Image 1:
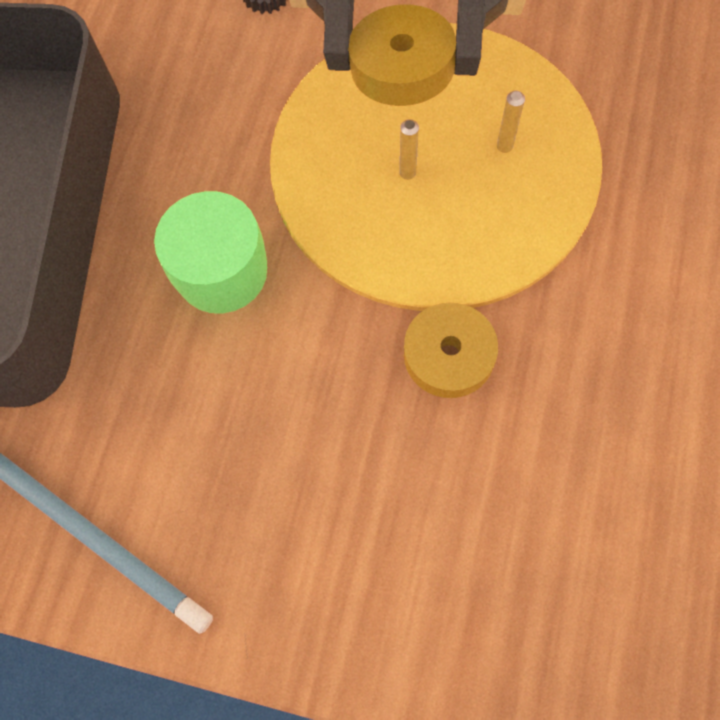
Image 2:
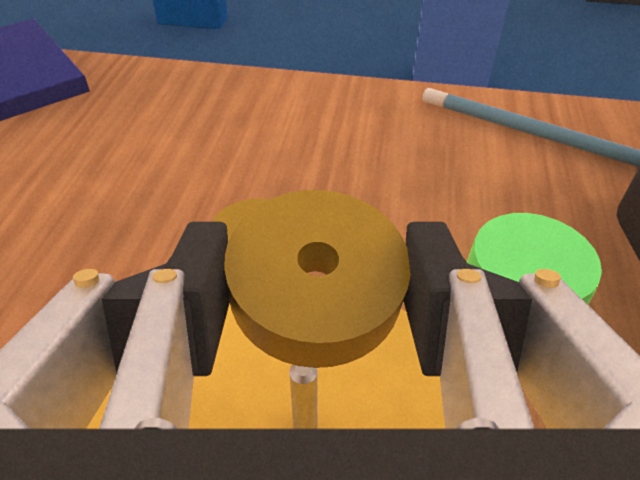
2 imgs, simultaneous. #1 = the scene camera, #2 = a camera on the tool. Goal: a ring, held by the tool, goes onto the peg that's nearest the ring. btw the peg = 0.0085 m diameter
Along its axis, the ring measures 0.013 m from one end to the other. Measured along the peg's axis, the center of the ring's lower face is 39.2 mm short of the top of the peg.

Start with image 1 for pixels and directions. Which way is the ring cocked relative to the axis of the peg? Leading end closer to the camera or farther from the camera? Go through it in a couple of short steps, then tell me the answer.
Leading end at x=402, y=66
10 mm back along its center line: x=402, y=47
If it were straight, that would be at x=403, y=50
The difference has a component of 2.3 px farther from the camera
At about 2.03 px/mm, that's 2.3 / 2.03 = 1.1 mm
Its upper end leans asin(1.1 / 10) = 6° that way, so its leading end points closer to the camera
Final answer: closer
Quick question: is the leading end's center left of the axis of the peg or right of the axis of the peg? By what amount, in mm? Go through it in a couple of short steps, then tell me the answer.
Leading end at x=402, y=66, peg at x=409, y=124
Gap along the axis ≈ 39.2 mm
Pushed straight on, it lands at x=401, y=123
Its miss has a component of 8.2 px left
Scale that way ≈ 2.18 px/mm
Offset = 8.2 / 2.18 = 3.8 mm
Final answer: 3.8 mm left
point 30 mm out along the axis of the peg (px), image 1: x=411, y=82
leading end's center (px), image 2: x=315, y=287
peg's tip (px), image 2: x=303, y=368
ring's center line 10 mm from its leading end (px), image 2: x=317, y=265
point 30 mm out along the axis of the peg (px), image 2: x=301, y=309
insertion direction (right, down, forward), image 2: [0.00, 0.69, 0.72]
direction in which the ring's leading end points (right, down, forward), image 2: [-0.05, 0.61, 0.79]
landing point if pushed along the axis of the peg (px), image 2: x=315, y=369
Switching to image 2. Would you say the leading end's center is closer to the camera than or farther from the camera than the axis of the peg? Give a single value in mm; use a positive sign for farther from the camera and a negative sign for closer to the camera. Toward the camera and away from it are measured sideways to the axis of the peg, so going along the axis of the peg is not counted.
-0.4
